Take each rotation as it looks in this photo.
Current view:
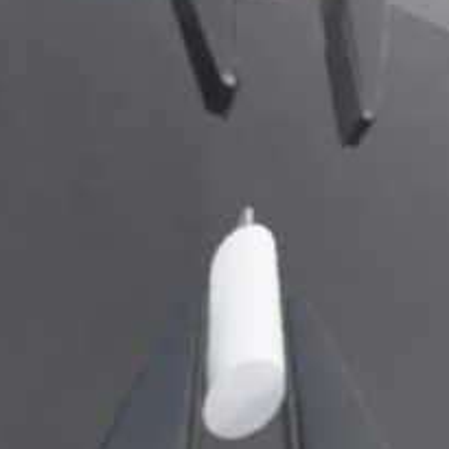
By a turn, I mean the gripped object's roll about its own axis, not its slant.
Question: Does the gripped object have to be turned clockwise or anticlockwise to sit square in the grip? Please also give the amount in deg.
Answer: 21° anticlockwise
